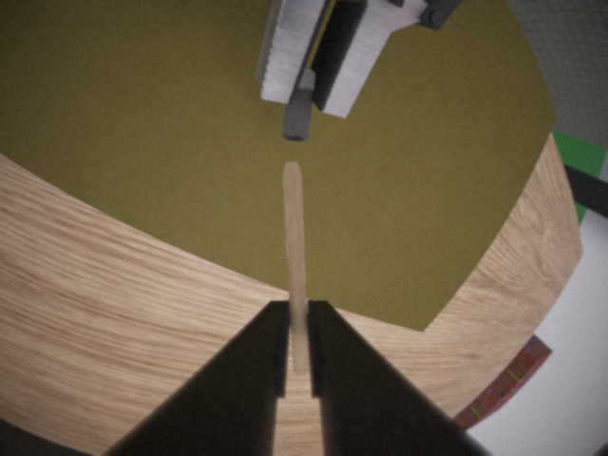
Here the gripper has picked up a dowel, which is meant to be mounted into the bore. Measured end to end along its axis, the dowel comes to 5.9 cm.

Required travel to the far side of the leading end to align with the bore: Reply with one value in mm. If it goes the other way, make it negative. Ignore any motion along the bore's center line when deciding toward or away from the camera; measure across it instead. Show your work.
Leading end at [291, 162], bore at [294, 138]
Gap along the axis ≈ 9.6 mm
Pushed straight in, it lands at [295, 126]
Its miss has a component of 11.9 px to the near side
Scale that way ≈ 0.88 px/mm
Offset = 11.9 / 0.88 = 13.5 mm
So: +13.5
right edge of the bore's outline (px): [303, 139]
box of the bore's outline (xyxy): [285, 136, 303, 140]
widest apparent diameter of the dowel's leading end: 12 px
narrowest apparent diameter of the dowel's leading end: 2 px
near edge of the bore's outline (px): [295, 136]
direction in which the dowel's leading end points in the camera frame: [-0.04, -1.00, -0.07]
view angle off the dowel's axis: 82°
